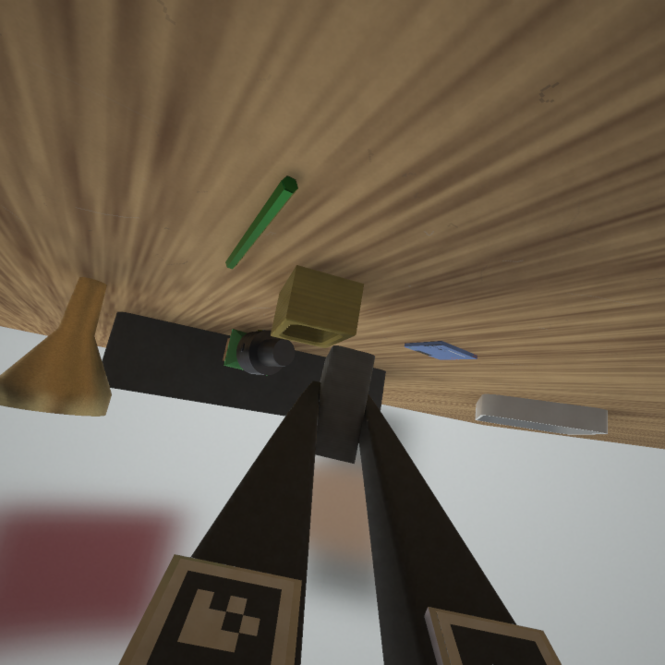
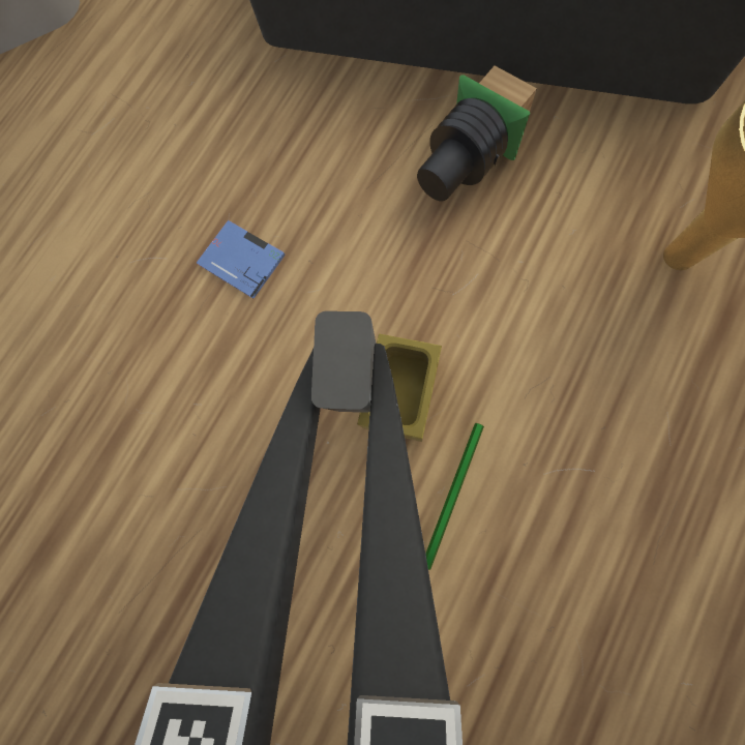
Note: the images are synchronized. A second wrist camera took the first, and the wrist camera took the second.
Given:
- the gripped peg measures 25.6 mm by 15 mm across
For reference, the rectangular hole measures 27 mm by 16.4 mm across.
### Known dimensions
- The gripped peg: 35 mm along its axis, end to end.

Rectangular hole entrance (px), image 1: [308, 336]
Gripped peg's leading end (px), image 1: [348, 358]
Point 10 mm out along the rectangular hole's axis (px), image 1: [303, 363]
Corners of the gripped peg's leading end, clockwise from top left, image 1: [333, 344], [377, 355], [361, 369], [324, 360]
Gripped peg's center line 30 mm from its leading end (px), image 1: [330, 442]
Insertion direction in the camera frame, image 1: [0.17, -0.96, 0.21]
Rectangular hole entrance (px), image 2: [399, 384]
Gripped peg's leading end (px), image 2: [354, 374]
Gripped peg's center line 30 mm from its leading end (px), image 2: [343, 362]
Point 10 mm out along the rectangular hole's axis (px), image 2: [398, 378]
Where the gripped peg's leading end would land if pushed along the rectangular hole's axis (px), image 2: [356, 377]
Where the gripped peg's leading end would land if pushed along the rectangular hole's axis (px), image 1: [350, 345]
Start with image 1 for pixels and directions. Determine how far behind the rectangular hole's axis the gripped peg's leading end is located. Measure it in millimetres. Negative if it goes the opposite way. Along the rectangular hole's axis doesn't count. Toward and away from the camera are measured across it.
+3.4
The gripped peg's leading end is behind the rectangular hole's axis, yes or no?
Yes
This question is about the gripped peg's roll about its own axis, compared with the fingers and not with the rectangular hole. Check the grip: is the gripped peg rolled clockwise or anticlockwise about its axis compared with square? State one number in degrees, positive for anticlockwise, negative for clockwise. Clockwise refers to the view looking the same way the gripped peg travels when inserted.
0
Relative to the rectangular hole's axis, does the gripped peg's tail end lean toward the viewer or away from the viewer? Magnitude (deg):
Toward, 6°
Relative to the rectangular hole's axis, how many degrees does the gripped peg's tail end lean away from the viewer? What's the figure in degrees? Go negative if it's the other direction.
-6
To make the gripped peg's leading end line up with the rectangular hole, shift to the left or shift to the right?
Left
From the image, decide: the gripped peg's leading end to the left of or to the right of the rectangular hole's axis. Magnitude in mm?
Right, 15.4 mm
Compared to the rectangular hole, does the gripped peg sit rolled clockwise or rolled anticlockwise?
Anticlockwise
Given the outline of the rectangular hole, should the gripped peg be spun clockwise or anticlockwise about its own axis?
Clockwise
